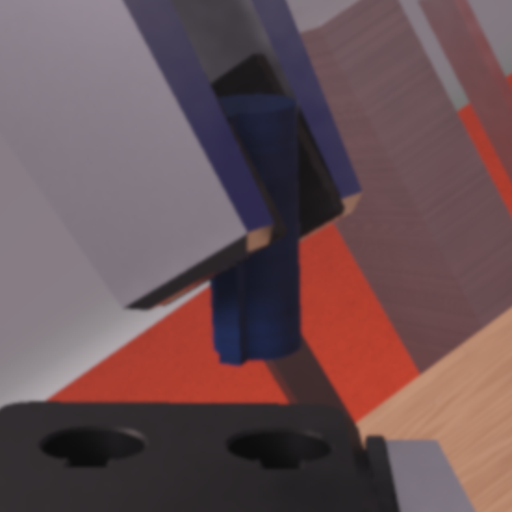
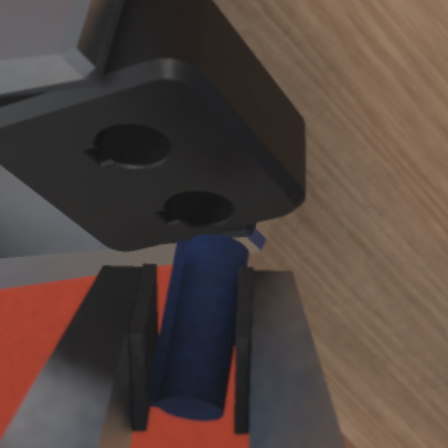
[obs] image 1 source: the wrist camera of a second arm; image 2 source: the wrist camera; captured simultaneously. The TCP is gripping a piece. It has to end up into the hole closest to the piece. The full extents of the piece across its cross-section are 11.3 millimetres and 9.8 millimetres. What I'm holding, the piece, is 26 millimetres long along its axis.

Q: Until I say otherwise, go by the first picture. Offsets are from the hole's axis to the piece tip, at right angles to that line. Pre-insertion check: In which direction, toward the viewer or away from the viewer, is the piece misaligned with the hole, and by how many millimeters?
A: Away from the viewer, 5 mm
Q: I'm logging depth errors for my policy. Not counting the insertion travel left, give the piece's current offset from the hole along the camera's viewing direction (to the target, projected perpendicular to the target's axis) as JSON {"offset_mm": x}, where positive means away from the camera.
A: {"offset_mm": 5}
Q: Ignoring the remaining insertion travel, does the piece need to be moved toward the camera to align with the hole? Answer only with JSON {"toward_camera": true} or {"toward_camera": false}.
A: {"toward_camera": true}
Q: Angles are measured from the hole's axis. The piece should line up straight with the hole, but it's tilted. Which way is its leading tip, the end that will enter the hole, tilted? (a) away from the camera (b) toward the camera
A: a
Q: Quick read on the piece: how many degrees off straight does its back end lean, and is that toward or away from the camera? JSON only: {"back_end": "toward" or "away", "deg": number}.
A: {"back_end": "toward", "deg": 6}
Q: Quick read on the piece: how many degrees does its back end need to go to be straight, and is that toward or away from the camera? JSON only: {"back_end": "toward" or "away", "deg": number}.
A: {"back_end": "away", "deg": 6}
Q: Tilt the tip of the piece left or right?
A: Left
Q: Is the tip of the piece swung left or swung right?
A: It's swung right.
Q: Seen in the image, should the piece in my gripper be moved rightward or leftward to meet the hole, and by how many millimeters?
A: Rightward, 3 mm
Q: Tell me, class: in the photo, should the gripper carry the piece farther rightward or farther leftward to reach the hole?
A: It should carry it farther rightward.
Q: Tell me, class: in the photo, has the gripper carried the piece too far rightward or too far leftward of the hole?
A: It has carried it too far leftward.
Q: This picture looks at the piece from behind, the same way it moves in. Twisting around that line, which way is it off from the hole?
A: Clockwise.
